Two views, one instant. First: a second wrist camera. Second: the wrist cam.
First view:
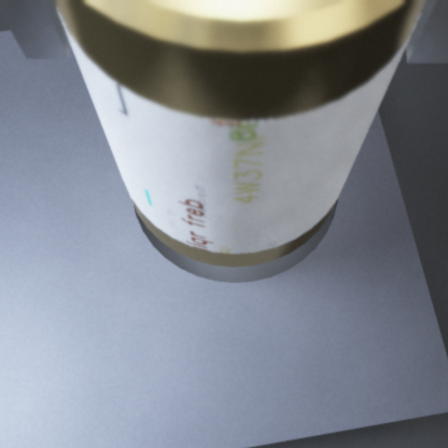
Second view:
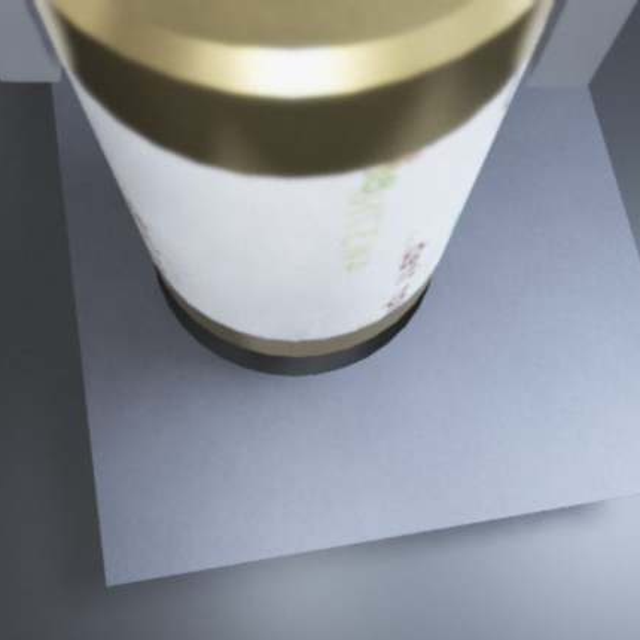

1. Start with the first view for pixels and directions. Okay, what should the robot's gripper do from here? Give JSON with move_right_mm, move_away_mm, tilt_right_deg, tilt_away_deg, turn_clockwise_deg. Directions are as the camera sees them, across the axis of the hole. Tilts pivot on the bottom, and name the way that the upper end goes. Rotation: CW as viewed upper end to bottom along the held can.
{"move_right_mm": 0.4, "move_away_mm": 0.0, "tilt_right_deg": 0, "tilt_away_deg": 0, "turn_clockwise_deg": 0}
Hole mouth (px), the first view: (235, 184)
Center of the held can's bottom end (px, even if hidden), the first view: (233, 169)
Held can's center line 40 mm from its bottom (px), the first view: (237, 47)
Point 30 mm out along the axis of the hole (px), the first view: (237, 111)
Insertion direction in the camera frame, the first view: [-0.02, 0.27, 0.96]
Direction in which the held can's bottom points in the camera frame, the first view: [-0.02, 0.27, 0.96]
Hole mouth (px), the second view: (294, 239)
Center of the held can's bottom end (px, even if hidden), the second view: (296, 220)
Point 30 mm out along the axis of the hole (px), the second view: (292, 146)
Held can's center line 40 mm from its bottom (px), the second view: (295, 62)
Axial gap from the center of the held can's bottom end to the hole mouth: 7.5 mm
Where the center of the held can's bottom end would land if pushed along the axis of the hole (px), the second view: (296, 239)
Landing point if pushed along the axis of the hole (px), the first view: (233, 184)
